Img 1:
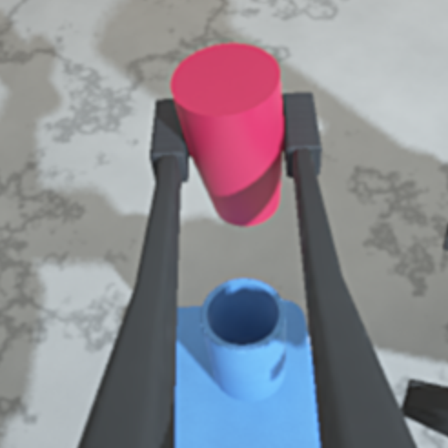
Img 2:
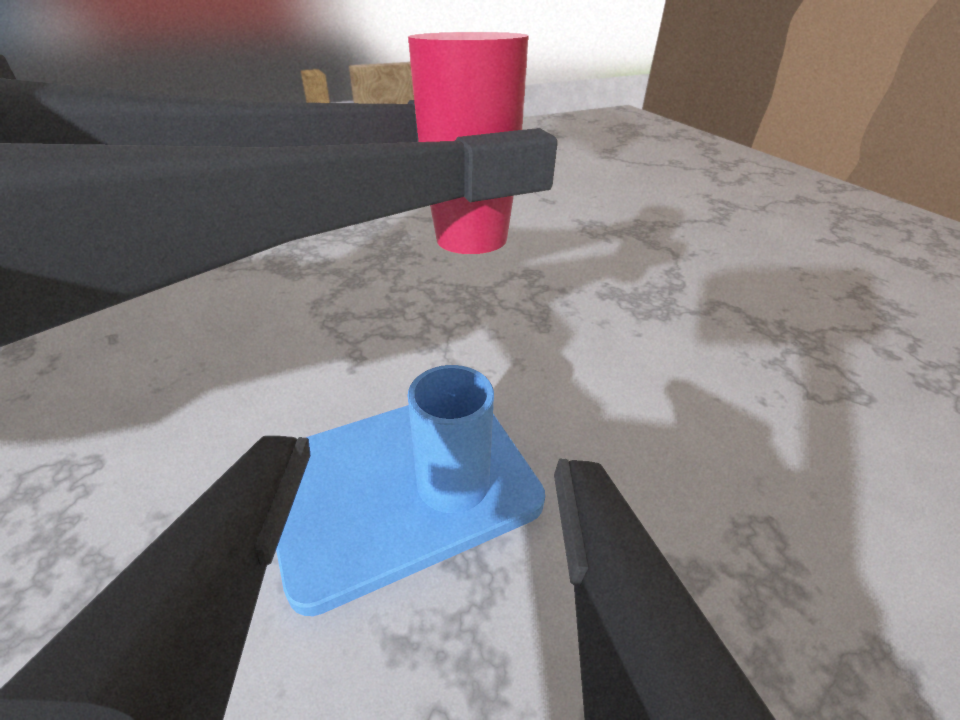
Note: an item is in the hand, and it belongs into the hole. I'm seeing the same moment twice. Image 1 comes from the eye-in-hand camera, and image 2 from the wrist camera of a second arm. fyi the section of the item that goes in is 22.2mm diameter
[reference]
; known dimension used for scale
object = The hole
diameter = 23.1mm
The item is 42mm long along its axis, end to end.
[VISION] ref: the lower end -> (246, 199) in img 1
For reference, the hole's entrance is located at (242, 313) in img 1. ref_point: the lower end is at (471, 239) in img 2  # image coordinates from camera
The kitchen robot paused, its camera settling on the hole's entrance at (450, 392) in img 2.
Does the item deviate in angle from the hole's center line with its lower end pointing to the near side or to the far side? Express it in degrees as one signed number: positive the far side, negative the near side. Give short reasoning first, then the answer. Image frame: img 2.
If it were straight, the item would be seen about 64° from end-on
It's seen about 67° from end-on
Its top leans 67 - 64 = 3° to the far side, so its lower end points to the near side
Answer: -3

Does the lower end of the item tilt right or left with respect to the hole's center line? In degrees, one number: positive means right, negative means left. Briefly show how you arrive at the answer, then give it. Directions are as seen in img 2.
Lower end at (471, 239)
30 mm back along its center line: (469, 103)
If it were straight, that would be at (473, 105)
The difference has a component of 3.5 px left
At about 4.81 px/mm, that's 3.5 / 4.81 = 0.7 mm
Its top leans asin(0.7 / 30) = 1° that way, so its lower end points right
Answer: 1

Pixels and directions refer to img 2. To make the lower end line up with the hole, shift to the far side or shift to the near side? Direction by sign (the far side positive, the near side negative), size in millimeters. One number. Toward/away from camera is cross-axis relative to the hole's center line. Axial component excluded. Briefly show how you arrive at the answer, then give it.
Img 2: lower end at (471, 239), hole at (450, 392)
Img 1: lower end at (246, 199), hole at (242, 313)
Let g be the gap along the axis, d the offset away from img 2's camera, and s the offset to the right in img 2
s ≈ 6.1 mm
In img 2 it looks 37.3 mm out along the axis: 0.72 g + 0.69 d - 0.02 s = 37.3
In img 1 it looks 4.1 mm across the axis (right is positive): -0.9 d + 0.43 s = 4.1
Solving: g = 53.5 mm, d = -1.6 mm
Answer: 1.6
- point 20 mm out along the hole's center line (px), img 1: (239, 282)
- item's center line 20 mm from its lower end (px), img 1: (237, 147)
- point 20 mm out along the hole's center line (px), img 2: (449, 342)
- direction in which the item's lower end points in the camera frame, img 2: [0.01, 0.80, 0.60]
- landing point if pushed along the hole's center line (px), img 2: (470, 395)
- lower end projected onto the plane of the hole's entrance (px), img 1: (254, 299)
